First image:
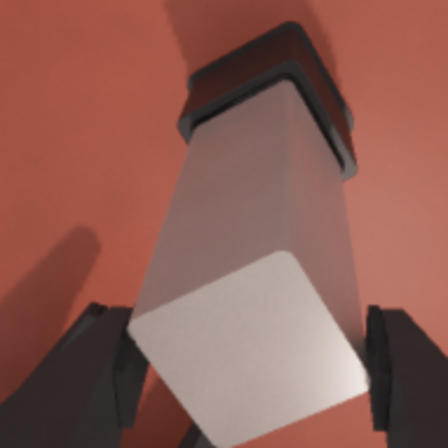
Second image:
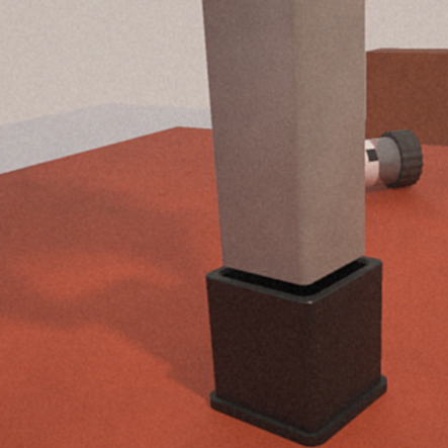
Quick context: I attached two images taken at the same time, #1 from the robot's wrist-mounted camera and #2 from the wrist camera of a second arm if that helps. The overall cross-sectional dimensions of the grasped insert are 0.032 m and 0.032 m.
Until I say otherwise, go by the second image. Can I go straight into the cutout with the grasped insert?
Yes. It's lined up and straight, so push it straight in.
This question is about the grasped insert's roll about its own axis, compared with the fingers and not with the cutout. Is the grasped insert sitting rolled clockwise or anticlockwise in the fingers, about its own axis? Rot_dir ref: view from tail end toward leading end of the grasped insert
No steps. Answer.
Anticlockwise
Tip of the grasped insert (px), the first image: (267, 151)
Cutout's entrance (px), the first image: (267, 148)
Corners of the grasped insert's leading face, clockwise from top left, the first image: (190, 130), (289, 77), (343, 172), (246, 221)
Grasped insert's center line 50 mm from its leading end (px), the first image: (261, 228)
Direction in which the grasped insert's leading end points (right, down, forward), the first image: [0.04, -0.31, 0.95]
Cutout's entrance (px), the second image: (295, 267)
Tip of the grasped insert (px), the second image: (294, 258)
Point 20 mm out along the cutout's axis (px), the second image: (292, 202)
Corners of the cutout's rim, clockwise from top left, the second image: (217, 273), (285, 243), (370, 261), (306, 296)
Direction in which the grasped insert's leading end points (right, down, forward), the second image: [0.04, 0.92, 0.38]
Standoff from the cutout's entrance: 2.9 mm
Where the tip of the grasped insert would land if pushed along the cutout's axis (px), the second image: (294, 267)
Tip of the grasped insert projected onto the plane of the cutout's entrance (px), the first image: (267, 148)
